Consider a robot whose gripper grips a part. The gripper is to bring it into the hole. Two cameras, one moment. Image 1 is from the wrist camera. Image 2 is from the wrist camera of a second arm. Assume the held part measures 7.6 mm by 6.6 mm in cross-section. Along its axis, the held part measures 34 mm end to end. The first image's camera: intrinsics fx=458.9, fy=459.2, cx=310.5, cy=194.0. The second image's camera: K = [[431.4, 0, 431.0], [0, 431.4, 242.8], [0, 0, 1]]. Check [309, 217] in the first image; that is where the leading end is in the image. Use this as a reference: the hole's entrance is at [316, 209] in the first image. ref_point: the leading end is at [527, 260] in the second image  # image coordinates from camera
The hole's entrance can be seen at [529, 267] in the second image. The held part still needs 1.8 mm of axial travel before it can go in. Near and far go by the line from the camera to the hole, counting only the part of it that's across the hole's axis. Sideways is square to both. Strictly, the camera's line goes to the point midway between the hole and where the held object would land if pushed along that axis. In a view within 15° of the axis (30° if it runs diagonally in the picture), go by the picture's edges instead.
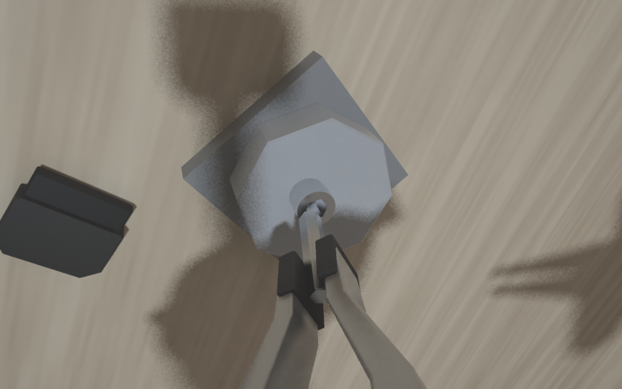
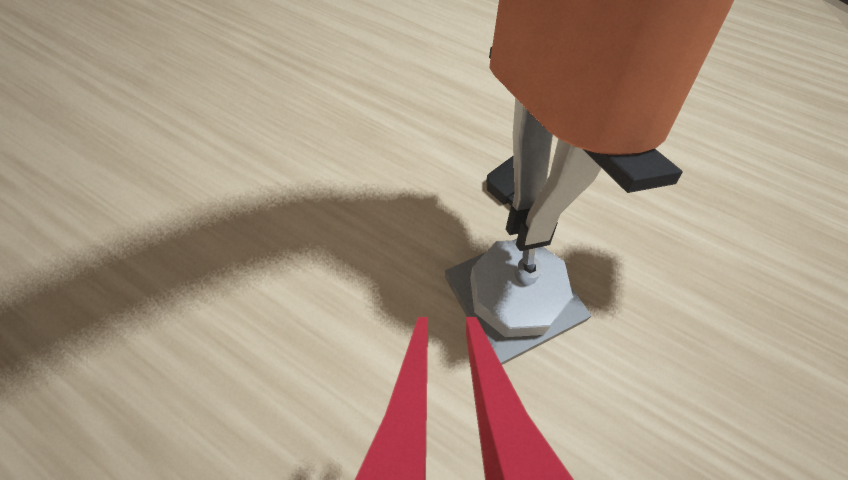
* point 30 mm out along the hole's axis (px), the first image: [349, 261]
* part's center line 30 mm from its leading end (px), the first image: [319, 286]
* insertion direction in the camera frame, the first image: [-0.31, -0.47, 0.83]
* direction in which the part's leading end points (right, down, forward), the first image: [-0.09, -0.62, 0.78]
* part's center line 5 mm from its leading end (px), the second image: [528, 255]
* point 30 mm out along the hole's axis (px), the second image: [542, 241]
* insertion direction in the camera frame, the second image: [-0.01, 0.48, 0.88]
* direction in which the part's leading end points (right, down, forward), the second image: [0.10, 0.67, 0.73]
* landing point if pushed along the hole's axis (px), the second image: [527, 262]
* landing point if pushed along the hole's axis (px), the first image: [308, 215]
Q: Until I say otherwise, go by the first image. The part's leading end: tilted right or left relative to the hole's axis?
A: right
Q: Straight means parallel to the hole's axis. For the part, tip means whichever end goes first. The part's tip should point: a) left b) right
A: a
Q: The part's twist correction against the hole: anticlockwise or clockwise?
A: The twist correction is anticlockwise.
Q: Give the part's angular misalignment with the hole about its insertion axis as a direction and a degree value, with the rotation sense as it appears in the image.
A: clockwise 7 deg
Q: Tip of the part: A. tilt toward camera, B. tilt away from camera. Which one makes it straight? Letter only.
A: B
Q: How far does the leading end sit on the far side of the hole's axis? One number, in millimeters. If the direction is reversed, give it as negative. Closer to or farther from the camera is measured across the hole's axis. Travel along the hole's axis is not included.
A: 0.2
